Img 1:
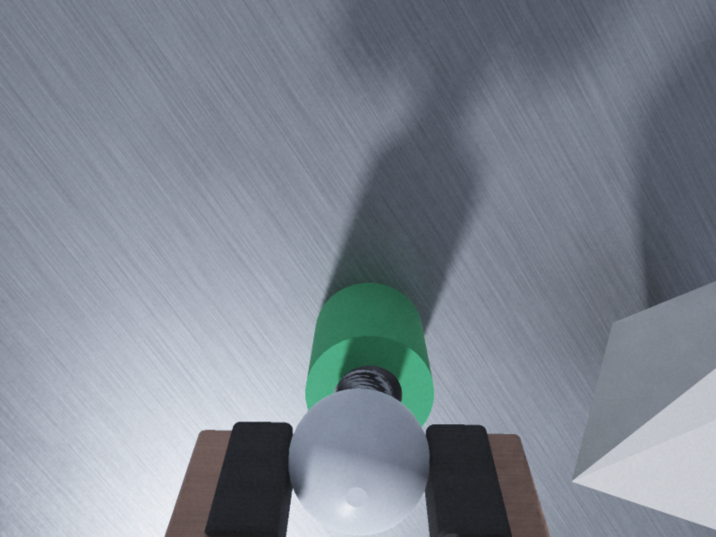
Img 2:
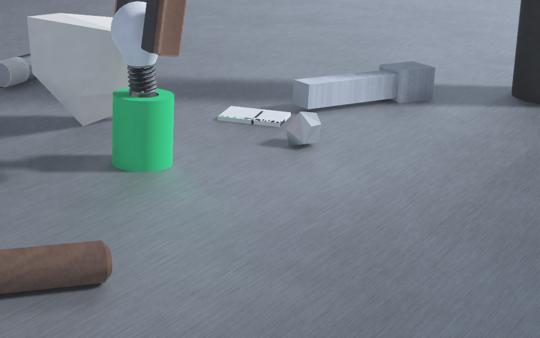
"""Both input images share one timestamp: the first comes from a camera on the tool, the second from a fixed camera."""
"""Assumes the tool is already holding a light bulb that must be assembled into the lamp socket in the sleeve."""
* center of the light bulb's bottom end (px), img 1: [363, 396]
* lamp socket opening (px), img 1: [369, 395]
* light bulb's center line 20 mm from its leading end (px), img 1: [360, 443]
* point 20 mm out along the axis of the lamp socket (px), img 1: [370, 452]
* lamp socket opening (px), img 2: [143, 94]
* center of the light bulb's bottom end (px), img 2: [143, 90]
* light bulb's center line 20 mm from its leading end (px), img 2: [139, 43]
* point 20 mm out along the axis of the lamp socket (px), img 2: [144, 46]
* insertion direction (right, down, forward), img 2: [-0.05, 0.96, 0.29]
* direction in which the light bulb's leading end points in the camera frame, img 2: [0.03, 0.93, 0.36]
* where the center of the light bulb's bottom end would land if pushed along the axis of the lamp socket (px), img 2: [143, 94]
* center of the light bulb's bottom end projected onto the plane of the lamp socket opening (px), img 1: [363, 391]

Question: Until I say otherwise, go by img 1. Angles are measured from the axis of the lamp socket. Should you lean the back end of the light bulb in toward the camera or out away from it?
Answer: away

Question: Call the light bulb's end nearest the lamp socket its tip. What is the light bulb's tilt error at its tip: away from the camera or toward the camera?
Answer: The tip is off by 6° away from the camera.

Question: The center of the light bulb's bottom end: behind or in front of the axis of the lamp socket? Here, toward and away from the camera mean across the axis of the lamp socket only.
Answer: in front

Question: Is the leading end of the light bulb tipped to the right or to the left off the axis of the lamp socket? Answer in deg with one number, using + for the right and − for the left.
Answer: 2

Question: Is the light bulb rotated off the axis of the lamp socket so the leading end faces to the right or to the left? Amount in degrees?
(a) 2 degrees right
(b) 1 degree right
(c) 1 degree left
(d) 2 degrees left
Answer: a

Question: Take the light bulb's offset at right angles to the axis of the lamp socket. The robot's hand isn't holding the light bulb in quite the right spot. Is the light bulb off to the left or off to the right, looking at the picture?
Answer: It's off to the left.

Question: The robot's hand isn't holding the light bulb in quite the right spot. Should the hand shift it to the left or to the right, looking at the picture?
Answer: It should shift it to the right.

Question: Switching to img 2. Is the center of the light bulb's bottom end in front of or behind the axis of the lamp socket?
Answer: in front

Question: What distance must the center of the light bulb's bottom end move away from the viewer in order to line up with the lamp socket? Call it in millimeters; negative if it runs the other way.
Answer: 1
